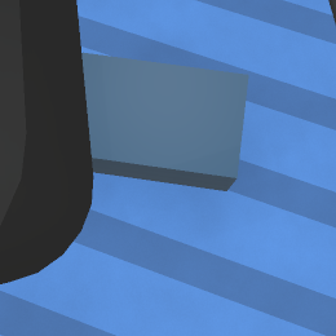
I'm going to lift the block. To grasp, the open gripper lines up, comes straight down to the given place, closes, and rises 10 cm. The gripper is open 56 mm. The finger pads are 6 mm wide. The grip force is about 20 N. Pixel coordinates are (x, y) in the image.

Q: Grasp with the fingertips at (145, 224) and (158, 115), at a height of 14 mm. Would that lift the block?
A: No
